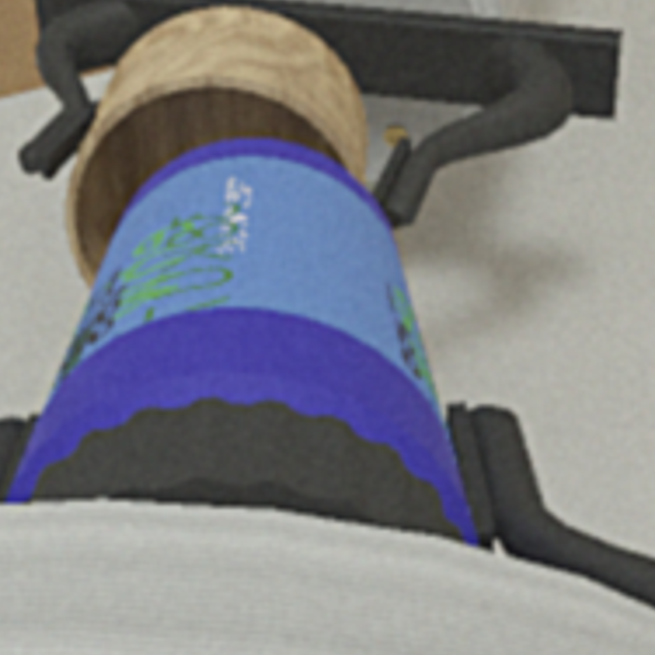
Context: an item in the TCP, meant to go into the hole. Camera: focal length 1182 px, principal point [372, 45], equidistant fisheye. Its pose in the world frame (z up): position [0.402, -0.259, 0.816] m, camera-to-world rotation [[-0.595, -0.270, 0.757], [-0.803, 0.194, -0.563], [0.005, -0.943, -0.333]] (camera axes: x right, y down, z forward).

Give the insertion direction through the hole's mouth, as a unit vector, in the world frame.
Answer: [0.83, -0.55, -0.09]

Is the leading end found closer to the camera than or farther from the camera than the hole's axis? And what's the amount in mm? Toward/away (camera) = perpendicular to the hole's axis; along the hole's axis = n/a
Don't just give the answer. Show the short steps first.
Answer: Leading end at [255, 274], hole at [216, 223]
Gap along the axis ≈ 12.2 mm
Pushed straight in, it lands at [258, 239]
Its miss has a component of 9.7 px farther from the camera
Scale that way ≈ 6.14 px/mm
Offset = 9.7 / 6.14 = 1.6 mm
Answer: Farther, 1.6 mm

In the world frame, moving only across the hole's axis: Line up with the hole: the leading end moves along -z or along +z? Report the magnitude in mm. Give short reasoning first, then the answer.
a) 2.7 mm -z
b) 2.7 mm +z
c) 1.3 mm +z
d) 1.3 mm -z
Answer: Move right ≈ -6.6 mm, along [-0.56, -0.81, -0.17]
Move farther from the camera ≈ -1.6 mm, along [0.01, 0.19, -0.98]
z: -6.6 × -0.17 + -1.6 × -0.98 = 2.7 mm
Answer: b

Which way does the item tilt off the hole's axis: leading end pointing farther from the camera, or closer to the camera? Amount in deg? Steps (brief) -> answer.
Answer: If it were straight, the item would be seen about 25° from end-on
It's seen about 21° from end-on
Its tail end leans 25 - 21 = 4° closer to the camera, so its leading end points farther from the camera
Answer: Farther, 4°

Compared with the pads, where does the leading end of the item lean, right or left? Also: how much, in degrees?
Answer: Left, 1°

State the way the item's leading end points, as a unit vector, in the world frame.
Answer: [0.83, -0.53, -0.17]

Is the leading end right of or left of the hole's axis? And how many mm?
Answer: Right, 6.6 mm

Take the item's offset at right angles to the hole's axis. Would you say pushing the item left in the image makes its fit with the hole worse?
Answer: No
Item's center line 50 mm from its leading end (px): [244, 448]
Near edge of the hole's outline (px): [234, 87]
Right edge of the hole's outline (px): [357, 243]
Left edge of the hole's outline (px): [75, 201]
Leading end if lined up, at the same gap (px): [209, 257]
